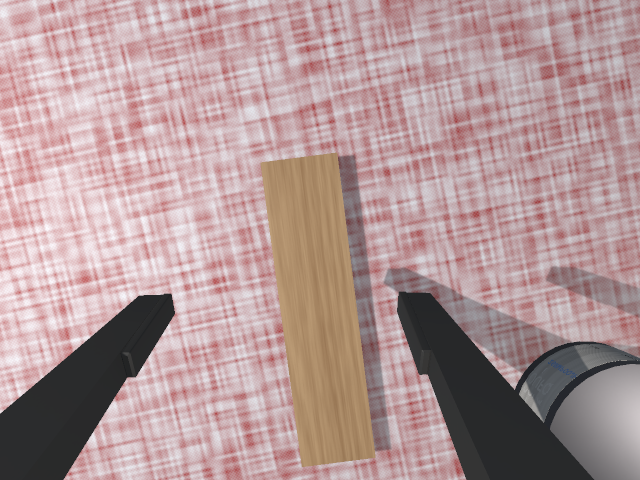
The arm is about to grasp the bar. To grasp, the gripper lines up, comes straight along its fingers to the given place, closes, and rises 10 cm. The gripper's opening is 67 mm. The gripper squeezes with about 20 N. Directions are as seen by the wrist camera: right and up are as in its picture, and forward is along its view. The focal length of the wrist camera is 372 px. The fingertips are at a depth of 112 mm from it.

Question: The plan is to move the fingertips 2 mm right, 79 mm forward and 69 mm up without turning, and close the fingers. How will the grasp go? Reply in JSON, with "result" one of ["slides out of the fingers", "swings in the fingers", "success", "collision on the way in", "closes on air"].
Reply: {"result": "closes on air"}

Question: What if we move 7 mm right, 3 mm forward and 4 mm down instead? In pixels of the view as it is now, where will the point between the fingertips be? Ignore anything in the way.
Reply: [310, 312]
